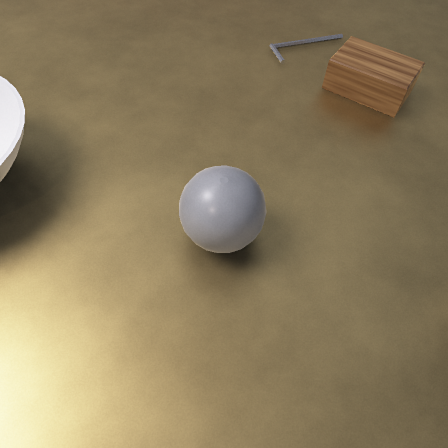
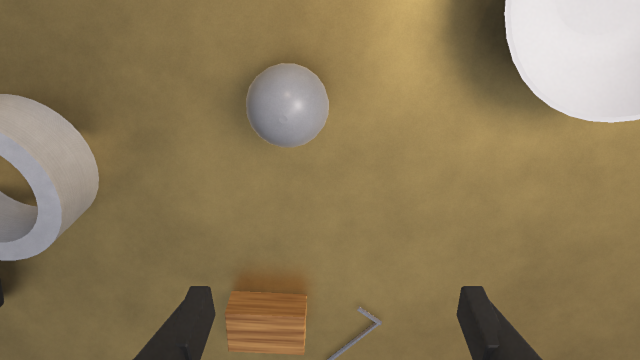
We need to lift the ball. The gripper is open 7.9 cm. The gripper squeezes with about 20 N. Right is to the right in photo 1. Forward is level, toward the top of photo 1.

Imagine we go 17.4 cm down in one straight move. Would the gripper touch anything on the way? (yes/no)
yes
